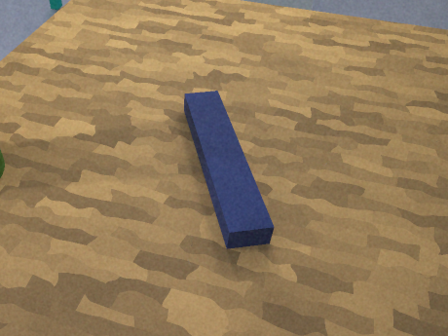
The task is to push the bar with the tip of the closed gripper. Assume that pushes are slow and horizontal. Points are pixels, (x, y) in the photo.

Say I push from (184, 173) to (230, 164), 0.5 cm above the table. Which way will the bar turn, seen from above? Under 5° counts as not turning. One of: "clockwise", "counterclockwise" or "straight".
counterclockwise
